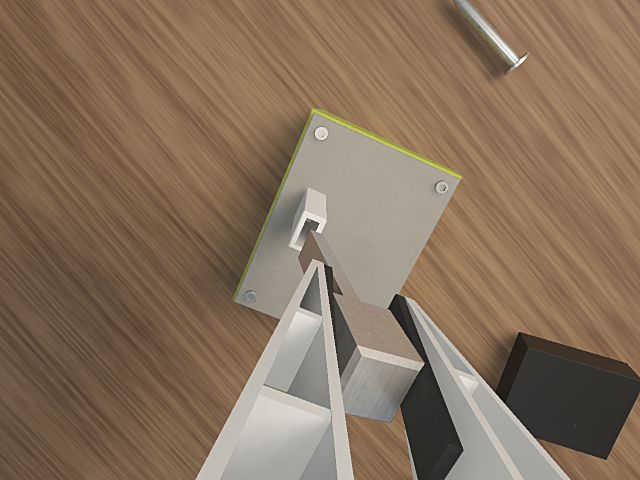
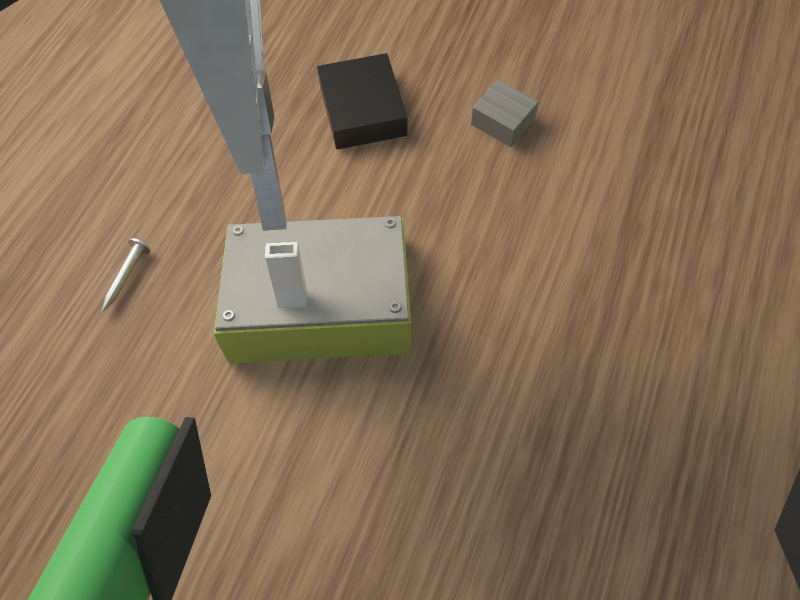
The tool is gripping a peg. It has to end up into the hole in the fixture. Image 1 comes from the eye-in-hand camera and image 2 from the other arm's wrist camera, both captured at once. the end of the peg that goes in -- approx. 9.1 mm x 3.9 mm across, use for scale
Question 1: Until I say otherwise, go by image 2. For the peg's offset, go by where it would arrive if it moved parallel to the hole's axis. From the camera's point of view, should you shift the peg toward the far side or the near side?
The near side

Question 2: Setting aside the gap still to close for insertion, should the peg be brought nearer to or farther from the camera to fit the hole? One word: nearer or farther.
nearer

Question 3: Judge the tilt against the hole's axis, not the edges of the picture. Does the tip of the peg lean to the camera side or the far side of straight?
It leans to the camera side, by 12°.
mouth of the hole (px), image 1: [307, 233]
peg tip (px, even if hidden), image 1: [309, 245]
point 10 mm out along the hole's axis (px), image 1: [306, 244]
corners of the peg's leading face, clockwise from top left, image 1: [310, 231], [319, 234], [308, 258], [300, 255]
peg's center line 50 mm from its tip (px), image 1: [357, 349]
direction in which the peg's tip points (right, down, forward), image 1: [-0.20, -0.35, 0.92]
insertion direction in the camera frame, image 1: [0.00, -0.30, 0.95]
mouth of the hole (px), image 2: [281, 249]
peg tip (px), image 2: [275, 228]
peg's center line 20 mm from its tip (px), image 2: [266, 183]
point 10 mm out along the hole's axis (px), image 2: [277, 232]
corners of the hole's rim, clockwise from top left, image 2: [269, 245], [293, 244], [293, 252], [269, 254]
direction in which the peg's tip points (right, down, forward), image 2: [0.06, 0.76, 0.65]
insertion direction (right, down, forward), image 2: [0.02, 0.61, 0.79]
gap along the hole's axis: 11 mm
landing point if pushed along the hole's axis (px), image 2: [279, 247]
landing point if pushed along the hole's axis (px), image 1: [310, 232]
